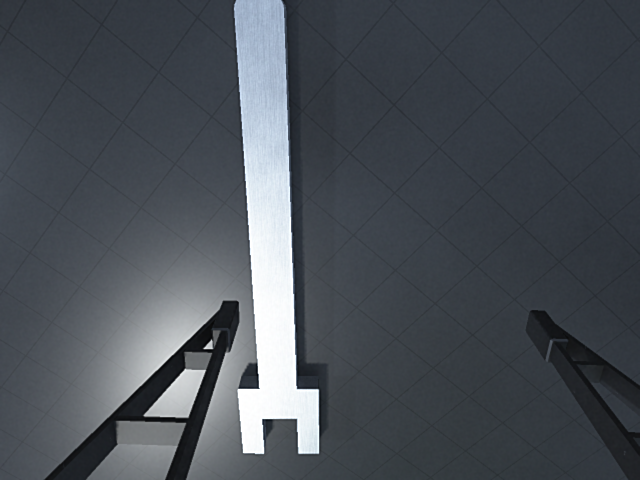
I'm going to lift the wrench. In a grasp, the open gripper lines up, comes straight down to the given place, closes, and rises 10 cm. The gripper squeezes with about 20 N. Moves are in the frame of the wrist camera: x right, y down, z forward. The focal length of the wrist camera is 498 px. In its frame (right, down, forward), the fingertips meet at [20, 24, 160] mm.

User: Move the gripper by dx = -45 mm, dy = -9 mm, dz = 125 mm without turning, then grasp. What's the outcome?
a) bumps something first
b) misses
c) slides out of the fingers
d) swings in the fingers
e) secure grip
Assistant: e

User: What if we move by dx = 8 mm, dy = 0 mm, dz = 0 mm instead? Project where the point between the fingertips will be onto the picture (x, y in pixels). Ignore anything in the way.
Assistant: [408, 315]

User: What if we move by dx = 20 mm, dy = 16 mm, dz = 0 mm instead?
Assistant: [444, 367]

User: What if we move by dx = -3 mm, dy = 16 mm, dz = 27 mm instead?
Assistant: [365, 348]

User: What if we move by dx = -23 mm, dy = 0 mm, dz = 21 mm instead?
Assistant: [312, 307]

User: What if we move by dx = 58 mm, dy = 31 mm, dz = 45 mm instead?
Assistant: [510, 374]

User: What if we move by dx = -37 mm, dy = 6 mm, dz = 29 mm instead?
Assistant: [274, 321]

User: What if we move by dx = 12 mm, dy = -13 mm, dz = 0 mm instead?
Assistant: [419, 276]

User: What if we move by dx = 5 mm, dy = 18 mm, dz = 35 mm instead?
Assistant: [383, 349]
